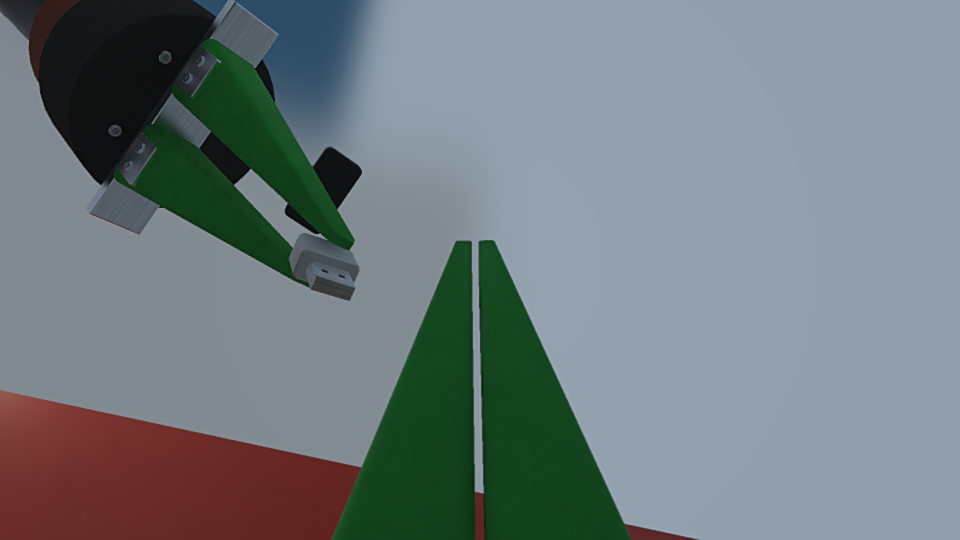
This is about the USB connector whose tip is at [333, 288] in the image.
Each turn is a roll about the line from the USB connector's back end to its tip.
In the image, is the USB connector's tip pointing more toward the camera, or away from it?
Toward

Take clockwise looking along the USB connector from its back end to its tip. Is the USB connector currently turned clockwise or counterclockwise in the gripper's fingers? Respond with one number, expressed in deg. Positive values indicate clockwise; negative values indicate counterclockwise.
14
